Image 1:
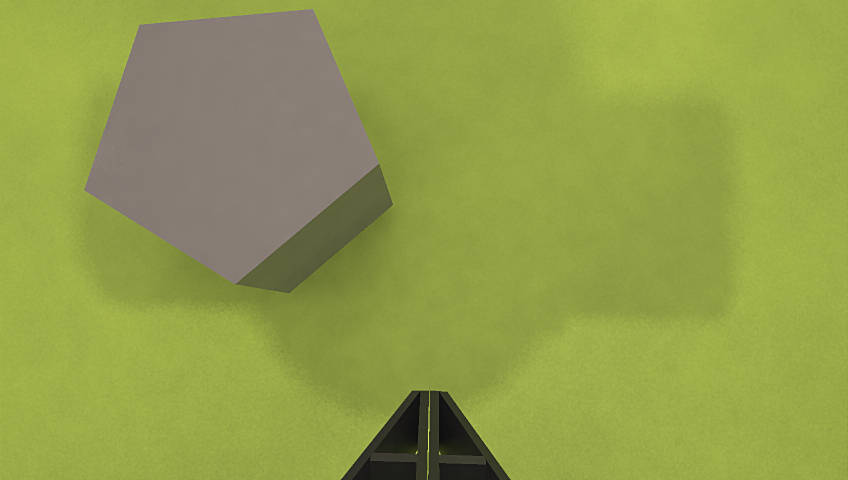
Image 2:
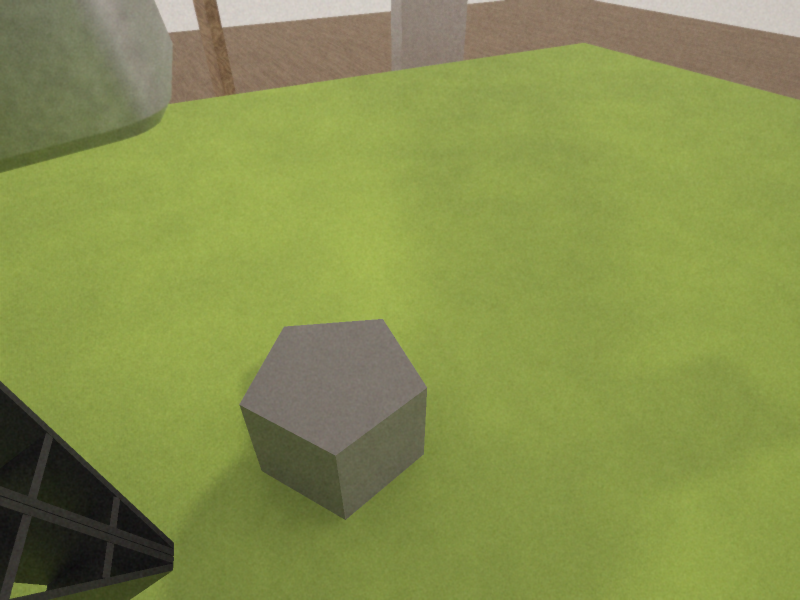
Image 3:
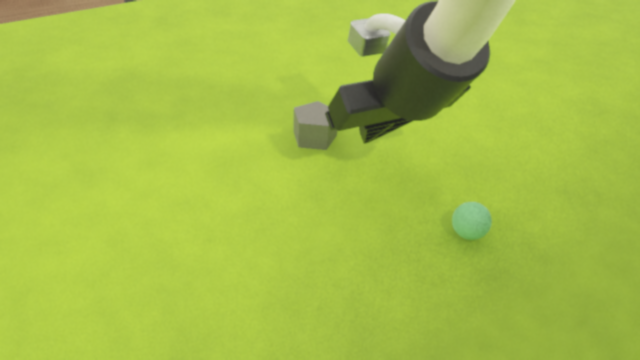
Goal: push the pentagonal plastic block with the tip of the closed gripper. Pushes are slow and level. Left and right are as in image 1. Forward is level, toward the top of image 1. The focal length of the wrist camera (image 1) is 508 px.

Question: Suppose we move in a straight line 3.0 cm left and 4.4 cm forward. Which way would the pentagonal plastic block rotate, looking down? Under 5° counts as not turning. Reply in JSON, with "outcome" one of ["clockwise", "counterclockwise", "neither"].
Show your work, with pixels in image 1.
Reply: The push goes from [429, 419] to [277, 190].
In image 1, it goes mostly up.
The center of mass is at [260, 159]. Projected to the push's height, it's at [248, 148].
The push's line passes through the center of mass.
Pushing up, through the center of mass, slides it with almost no turn.
Answer: {"outcome": "neither"}

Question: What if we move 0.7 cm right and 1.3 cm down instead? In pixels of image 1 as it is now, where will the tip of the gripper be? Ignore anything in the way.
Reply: [462, 406]
